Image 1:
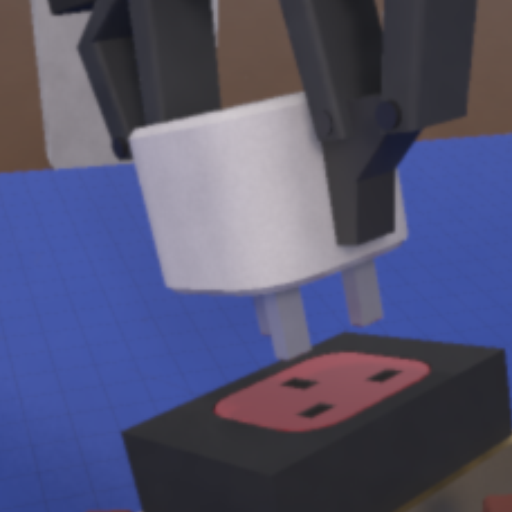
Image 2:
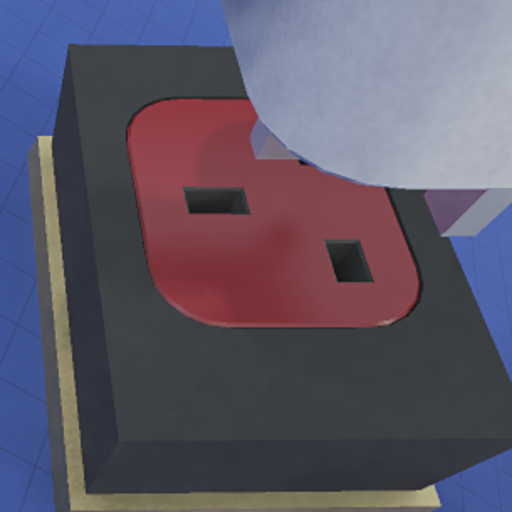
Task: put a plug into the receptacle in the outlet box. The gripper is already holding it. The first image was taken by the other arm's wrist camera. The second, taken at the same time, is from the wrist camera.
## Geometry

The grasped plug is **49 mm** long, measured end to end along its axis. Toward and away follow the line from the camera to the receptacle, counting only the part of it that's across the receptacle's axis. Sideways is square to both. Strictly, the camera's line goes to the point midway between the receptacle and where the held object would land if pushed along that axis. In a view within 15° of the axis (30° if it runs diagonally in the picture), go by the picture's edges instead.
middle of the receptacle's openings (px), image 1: (321, 387)
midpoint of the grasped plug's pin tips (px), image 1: (301, 335)
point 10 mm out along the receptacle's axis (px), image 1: (313, 345)
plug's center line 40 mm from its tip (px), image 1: (263, 147)
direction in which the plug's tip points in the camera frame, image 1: [0.20, 0.92, 0.35]
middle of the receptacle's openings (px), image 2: (265, 200)
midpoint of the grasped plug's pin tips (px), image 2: (341, 150)
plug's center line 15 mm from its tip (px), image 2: (418, 37)
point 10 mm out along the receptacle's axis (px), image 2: (298, 147)
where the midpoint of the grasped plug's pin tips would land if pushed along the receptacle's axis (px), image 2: (288, 226)
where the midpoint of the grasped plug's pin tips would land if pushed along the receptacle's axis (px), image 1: (312, 396)
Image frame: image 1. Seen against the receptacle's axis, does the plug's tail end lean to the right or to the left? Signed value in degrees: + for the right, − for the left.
-0.9
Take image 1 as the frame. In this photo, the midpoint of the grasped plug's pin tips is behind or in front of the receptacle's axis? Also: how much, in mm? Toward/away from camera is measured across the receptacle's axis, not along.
in front, 5 mm
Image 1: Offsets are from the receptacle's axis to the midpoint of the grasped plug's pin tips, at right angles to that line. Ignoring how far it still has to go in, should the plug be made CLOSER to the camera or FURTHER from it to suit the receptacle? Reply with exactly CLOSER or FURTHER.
FURTHER
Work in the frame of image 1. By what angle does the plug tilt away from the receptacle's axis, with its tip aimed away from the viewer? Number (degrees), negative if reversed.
-0.8
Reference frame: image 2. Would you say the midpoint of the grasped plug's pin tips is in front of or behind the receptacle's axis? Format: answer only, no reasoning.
in front
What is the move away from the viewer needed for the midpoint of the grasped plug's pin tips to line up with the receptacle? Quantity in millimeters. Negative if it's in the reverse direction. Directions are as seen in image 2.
3
